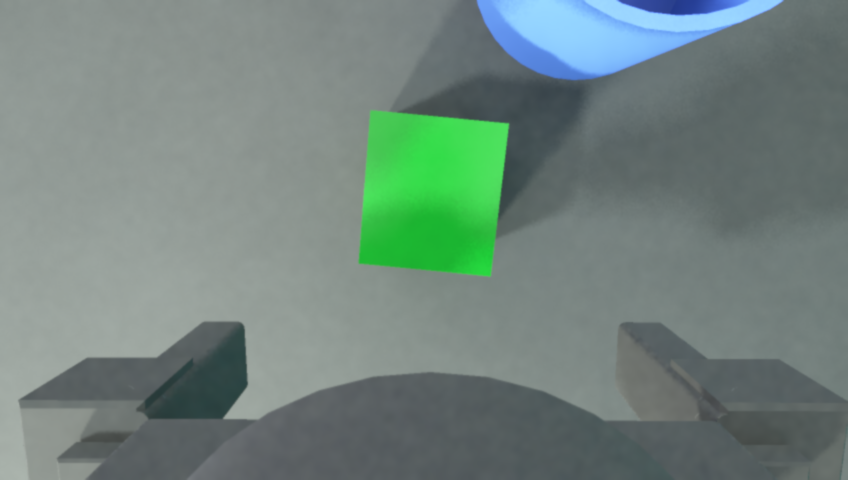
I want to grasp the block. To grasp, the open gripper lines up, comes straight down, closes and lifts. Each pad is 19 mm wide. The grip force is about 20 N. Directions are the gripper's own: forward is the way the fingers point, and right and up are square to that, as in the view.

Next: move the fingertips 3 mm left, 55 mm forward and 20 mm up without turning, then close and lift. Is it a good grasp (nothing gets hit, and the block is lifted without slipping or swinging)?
Yes.

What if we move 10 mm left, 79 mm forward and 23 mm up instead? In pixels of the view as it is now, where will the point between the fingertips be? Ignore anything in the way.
(405, 223)

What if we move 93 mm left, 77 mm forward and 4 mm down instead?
(194, 294)
